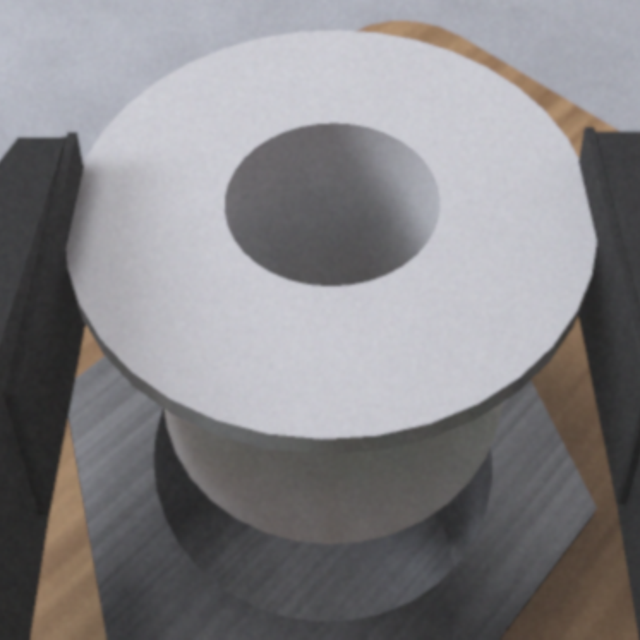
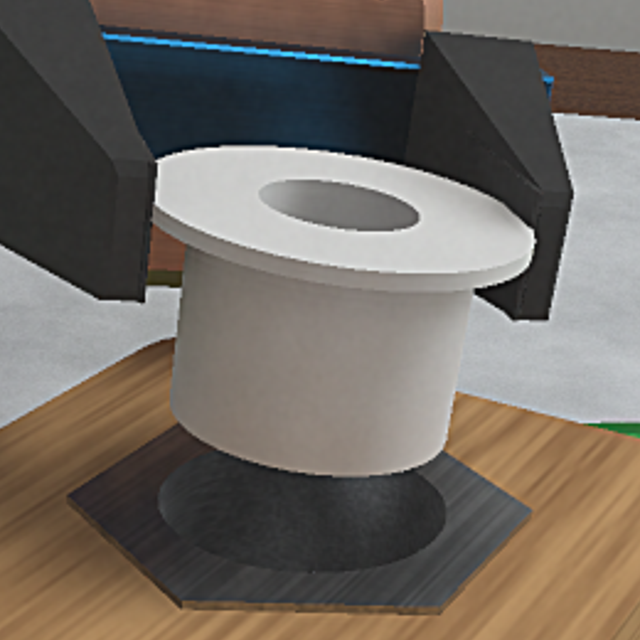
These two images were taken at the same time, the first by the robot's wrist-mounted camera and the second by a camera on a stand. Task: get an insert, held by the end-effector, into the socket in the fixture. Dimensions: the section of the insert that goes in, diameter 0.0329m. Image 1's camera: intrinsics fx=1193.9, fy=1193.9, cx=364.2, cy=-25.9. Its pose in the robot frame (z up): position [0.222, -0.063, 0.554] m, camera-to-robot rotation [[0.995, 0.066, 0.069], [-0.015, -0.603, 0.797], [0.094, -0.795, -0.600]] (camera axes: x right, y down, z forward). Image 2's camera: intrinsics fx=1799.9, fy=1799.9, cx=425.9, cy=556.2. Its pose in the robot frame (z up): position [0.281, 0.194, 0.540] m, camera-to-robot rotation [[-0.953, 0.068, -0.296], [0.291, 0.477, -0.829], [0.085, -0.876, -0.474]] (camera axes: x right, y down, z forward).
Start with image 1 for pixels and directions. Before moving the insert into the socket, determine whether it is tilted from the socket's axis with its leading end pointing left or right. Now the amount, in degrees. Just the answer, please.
5° right
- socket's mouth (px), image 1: (324, 446)
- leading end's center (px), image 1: (333, 378)
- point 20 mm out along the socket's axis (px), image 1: (340, 327)
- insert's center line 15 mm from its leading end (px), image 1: (333, 280)
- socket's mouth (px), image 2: (303, 502)
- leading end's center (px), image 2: (309, 415)
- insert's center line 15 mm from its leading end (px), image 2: (326, 295)
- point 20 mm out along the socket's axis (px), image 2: (312, 349)
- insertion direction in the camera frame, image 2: [-0.08, 0.88, 0.47]
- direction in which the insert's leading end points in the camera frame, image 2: [-0.16, 0.88, 0.45]
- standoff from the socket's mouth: 11.6 mm
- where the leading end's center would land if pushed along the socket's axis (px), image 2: (304, 503)
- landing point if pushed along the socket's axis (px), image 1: (324, 444)
